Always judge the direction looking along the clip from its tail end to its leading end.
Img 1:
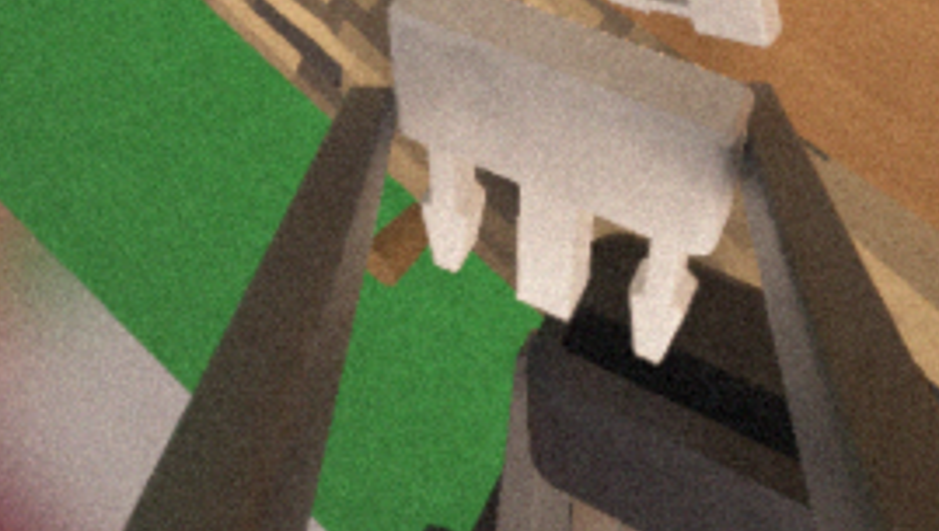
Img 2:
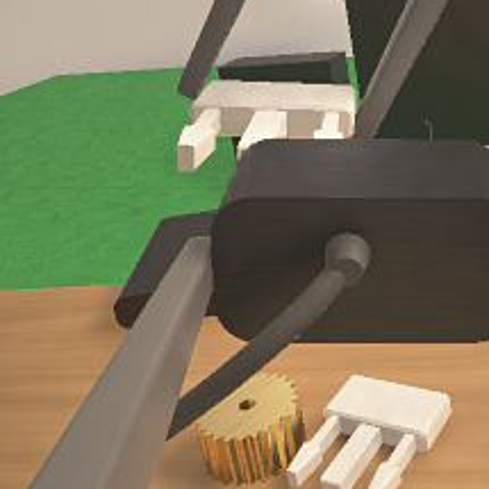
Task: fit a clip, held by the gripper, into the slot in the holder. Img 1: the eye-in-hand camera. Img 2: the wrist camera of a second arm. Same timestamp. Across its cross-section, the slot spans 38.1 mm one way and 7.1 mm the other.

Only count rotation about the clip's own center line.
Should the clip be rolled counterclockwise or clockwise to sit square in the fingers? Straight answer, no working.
counterclockwise
